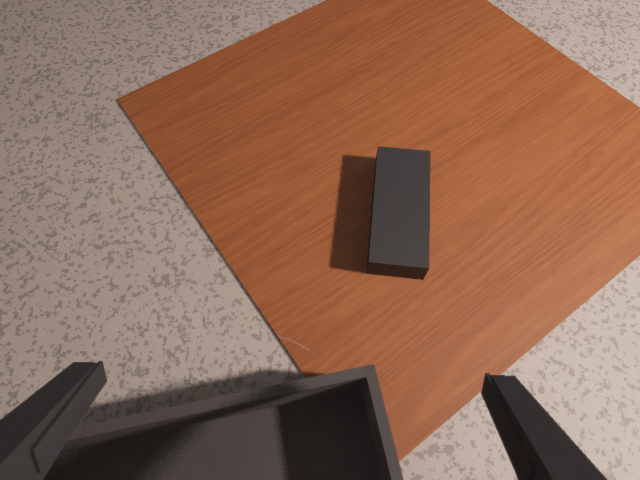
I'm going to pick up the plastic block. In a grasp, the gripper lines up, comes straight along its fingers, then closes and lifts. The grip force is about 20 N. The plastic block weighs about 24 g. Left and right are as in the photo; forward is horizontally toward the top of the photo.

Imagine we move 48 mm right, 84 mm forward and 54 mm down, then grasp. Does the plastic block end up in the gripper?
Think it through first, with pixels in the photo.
Open fingertips: [293, 212] and [516, 217]
Their height above the table: 18 mm
Way in: clear.
Between the pads: nothing. They close 2 mm to the side of it.
Answer: No

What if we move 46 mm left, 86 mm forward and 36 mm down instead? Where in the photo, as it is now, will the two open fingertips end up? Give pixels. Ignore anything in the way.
[83, 188] and [318, 193]

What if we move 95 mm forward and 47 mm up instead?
[105, 0] and [479, 4]

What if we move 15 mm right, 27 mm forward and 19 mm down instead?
[189, 300] and [495, 308]

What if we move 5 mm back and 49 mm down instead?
[161, 408] and [442, 418]
